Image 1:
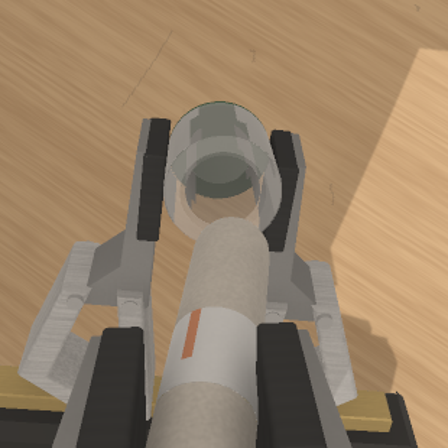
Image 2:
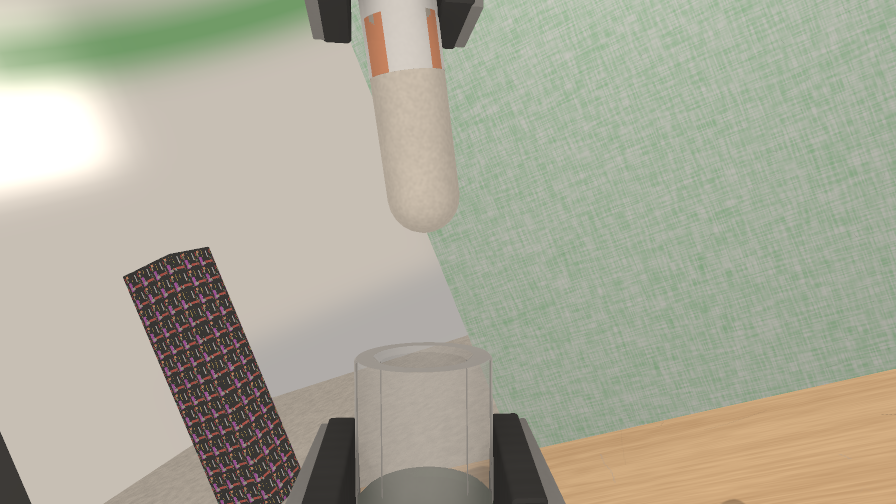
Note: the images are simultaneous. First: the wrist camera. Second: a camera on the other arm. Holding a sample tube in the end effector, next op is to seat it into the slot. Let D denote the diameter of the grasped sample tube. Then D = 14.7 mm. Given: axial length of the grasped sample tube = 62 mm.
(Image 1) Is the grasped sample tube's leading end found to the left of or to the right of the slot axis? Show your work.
Leading end at (234, 234), slot at (223, 192)
Gap along the axis ≈ 25.3 mm
Pushed straight in, it lands at (229, 186)
Its miss has a component of 6.7 px right
Scale that way ≈ 4.27 px/mm
Offset = 6.7 / 4.27 = 1.6 mm
Final answer: Right
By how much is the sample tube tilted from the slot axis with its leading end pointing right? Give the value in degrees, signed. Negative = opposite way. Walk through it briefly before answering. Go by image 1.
Leading end at (234, 234)
30 mm back along its center line: (218, 340)
If it were straight, that would be at (244, 317)
The difference has a component of 28.6 px left
At about 6.21 px/mm, that's 28.6 / 6.21 = 4.6 mm
Its rear end leans asin(4.6 / 30) = 9° that way, so its leading end points right
Final answer: 9
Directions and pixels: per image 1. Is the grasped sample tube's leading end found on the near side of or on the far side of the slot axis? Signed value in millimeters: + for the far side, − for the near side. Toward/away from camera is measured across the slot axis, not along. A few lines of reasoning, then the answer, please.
Image 1: leading end at (234, 234), slot at (223, 192)
Image 2: leading end at (428, 231), slot at (423, 355)
Let g be the gap along the axis, d the offset away from image 1's camera, and s the offset to the right in image 1
s ≈ 1.6 mm
In image 1 it looks 8.4 mm out along the axis: 0.39 g + 0.92 d - 0.01 s = 8.4
In image 2 it looks 25.1 mm out along the axis: 0.98 g - 0.21 d + 0.05 s = 25.1
Solving: g = 25.2 mm, d = -1.5 mm
Final answer: -1.5
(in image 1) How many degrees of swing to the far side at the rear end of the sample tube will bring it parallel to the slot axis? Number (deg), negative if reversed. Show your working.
If it were straight, the sample tube would be seen about 26° from end-on
It's seen about 34° from end-on
Its rear end leans 34 - 26 = 8° to the far side, so its leading end points to the near side
Final answer: -8
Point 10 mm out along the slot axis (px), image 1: (224, 210)
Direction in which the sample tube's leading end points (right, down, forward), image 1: [0.08, -0.38, 0.92]
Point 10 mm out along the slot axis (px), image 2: (423, 306)
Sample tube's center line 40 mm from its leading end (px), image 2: (401, 27)
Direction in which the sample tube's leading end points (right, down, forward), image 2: [0.12, 0.98, 0.18]
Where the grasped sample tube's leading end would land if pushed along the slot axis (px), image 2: (429, 353)
